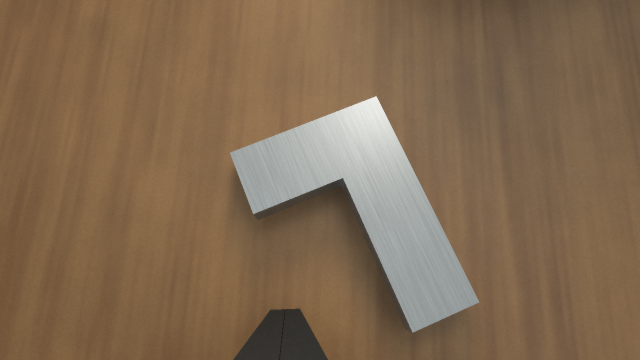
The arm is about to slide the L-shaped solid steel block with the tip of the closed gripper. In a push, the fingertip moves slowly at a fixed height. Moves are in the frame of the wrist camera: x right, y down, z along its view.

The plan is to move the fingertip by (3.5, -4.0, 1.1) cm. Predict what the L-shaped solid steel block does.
It slides, and turns counterclockwise by about 30° (seen from above).

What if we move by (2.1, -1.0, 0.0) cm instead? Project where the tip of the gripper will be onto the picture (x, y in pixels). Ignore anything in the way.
(355, 288)
